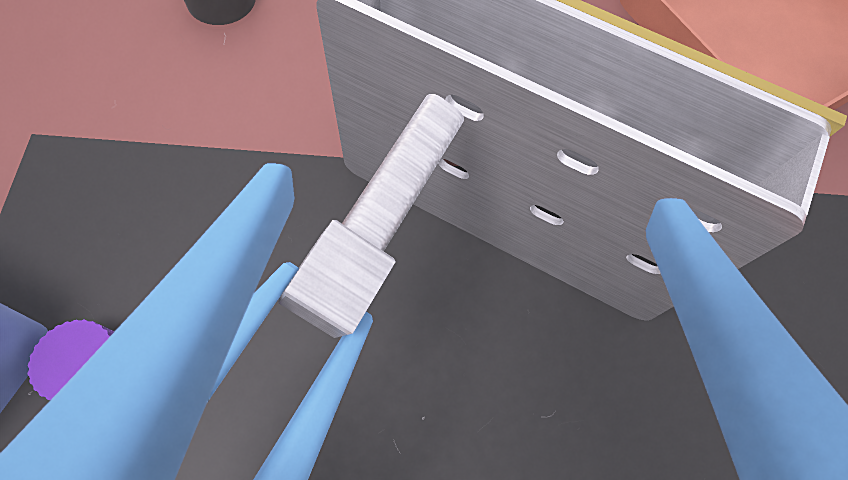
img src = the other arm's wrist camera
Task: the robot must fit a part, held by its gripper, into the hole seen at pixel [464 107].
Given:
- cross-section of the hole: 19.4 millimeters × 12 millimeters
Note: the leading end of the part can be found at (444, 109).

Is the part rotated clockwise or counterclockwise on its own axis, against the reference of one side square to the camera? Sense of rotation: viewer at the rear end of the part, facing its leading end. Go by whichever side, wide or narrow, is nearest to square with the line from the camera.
Clockwise

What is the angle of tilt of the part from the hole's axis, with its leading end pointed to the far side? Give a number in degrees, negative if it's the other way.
0

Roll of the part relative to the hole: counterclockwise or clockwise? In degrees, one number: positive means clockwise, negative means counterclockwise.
19

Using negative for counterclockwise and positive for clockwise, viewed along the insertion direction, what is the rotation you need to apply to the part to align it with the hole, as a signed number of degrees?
-19°

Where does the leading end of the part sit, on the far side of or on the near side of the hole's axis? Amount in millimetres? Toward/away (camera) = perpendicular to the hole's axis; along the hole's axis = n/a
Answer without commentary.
18.6 mm to the near side

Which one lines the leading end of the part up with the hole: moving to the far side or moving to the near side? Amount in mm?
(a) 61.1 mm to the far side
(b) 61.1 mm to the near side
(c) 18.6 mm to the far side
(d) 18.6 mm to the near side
c
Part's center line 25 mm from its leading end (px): (415, 155)
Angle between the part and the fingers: 1 degree
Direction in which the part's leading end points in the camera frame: [0.47, -0.80, 0.37]
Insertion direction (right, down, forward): [0.47, -0.80, 0.36]

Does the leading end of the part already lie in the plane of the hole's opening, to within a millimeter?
No
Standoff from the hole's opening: 18.4 mm
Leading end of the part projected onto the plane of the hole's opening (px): (465, 78)
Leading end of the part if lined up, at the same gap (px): (445, 137)
